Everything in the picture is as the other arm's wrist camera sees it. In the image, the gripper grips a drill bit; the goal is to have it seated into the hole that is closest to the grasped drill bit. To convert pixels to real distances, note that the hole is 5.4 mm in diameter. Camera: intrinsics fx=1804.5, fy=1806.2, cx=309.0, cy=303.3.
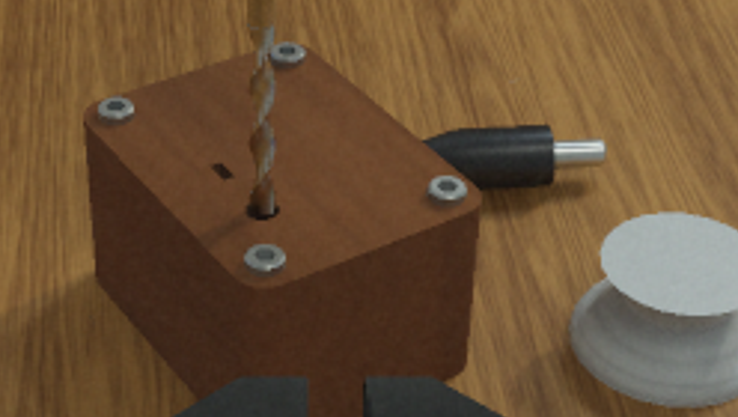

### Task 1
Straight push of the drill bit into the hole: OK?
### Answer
Yes. It's lined up and straight, so guide it straight in.
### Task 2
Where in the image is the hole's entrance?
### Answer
[262, 209]
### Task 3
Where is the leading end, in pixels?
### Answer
[262, 209]
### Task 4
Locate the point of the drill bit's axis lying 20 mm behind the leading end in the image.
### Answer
[261, 101]
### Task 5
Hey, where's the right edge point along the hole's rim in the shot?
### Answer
[279, 209]
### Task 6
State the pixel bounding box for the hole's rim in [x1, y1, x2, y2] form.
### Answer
[245, 199, 279, 220]
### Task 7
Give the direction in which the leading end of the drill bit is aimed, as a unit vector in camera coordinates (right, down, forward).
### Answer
[-0.01, 0.77, 0.63]
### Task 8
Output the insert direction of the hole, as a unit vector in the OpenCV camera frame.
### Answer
[-0.01, 0.77, 0.63]
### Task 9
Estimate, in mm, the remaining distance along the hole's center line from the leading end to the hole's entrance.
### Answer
0.2 mm
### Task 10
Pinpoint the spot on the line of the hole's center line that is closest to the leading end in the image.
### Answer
[262, 209]
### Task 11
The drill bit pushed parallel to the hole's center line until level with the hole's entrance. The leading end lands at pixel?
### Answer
[262, 209]
